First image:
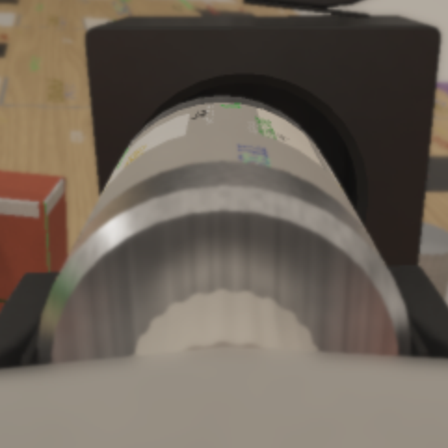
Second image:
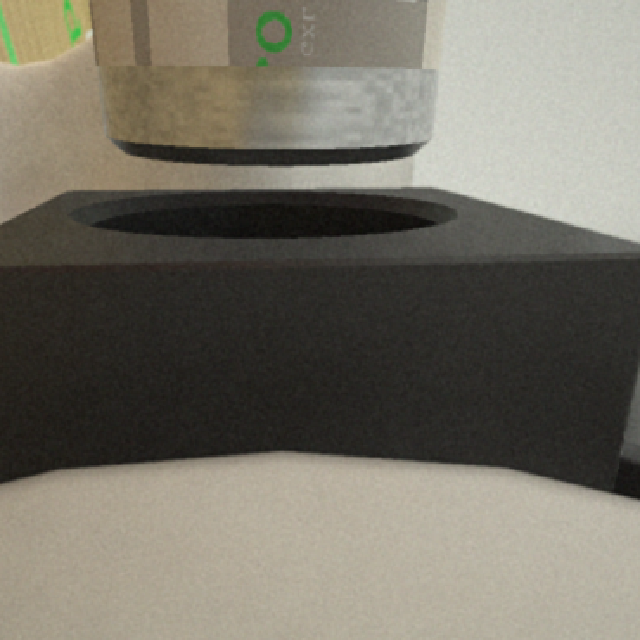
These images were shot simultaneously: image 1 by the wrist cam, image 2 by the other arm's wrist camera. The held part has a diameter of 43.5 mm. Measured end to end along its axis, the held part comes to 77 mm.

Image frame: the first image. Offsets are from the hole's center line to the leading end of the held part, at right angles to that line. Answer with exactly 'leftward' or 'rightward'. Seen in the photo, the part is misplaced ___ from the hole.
leftward

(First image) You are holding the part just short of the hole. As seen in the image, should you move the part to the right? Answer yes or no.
Yes

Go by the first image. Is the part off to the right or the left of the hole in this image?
The left

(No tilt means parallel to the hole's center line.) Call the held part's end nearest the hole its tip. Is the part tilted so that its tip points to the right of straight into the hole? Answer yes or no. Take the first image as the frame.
no

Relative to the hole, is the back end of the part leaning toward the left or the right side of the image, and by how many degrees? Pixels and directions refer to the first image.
Toward the right side, 3 degrees

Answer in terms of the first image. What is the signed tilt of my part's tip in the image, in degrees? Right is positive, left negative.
-3°
